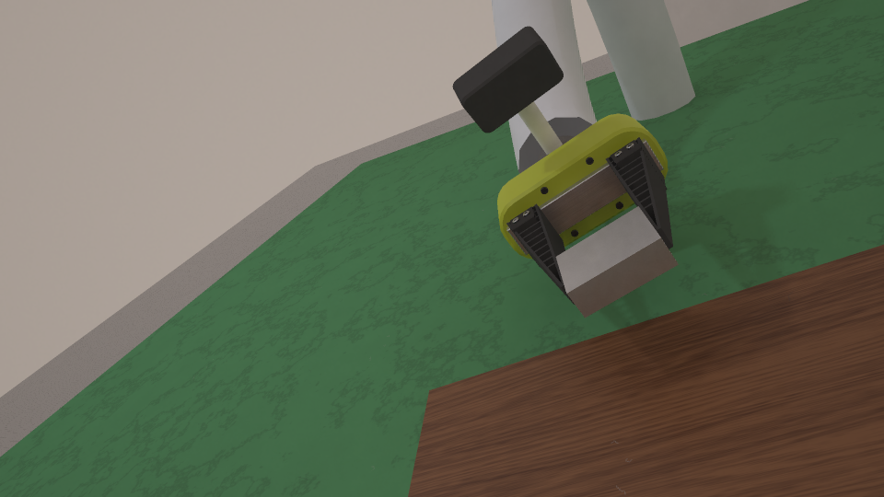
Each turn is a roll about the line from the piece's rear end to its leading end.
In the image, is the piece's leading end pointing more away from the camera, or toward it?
toward
